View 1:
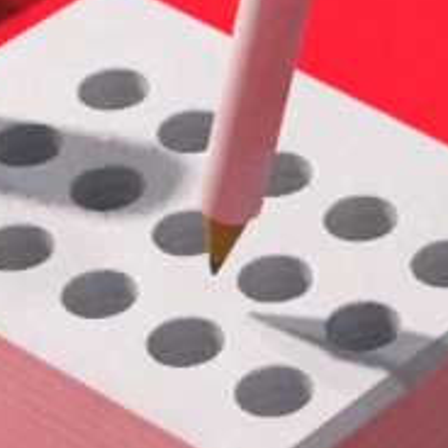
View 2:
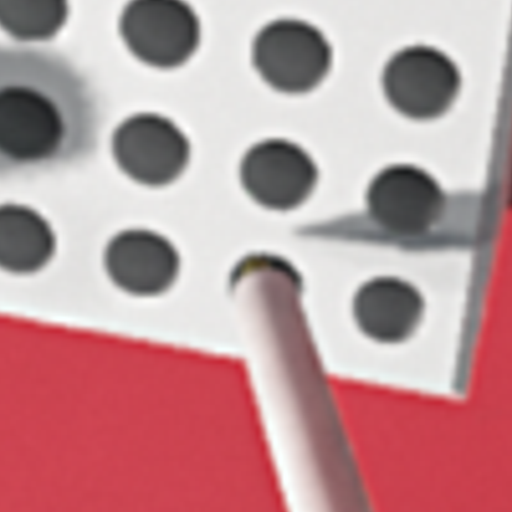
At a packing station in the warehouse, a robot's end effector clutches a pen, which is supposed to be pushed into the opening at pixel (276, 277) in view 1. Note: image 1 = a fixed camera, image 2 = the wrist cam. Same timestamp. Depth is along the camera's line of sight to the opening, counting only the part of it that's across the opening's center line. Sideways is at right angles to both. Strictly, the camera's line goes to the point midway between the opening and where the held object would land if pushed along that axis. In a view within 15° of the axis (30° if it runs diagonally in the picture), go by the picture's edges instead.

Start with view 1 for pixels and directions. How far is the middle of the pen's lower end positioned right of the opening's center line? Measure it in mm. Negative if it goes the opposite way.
-6.8

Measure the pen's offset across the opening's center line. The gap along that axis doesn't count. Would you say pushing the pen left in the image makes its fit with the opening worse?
Yes

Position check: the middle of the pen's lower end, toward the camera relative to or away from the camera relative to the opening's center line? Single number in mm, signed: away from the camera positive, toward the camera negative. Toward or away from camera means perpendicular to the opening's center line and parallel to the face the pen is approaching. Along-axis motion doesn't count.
-3.6

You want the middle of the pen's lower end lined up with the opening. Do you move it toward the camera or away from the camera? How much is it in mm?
3.6 mm away

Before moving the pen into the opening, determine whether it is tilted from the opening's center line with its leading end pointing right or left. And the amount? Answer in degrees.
14° left

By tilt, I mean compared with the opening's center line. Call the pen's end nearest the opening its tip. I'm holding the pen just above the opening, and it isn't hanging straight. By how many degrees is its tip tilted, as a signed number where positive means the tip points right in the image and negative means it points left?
-14°

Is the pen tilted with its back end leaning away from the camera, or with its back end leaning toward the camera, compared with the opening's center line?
Toward

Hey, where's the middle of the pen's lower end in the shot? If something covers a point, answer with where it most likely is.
[213, 273]

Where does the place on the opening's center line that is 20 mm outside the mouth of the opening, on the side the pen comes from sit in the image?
[257, 139]

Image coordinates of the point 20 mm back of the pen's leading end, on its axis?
[241, 152]

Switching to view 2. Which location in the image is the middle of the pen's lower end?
[251, 254]

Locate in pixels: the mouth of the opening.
[279, 176]

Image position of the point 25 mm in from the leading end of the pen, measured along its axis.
[282, 354]

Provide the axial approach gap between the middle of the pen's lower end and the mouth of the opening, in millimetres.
4.9

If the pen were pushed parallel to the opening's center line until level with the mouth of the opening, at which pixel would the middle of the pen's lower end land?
[259, 234]

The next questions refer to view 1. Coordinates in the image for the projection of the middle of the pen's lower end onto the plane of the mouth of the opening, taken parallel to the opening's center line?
[218, 306]
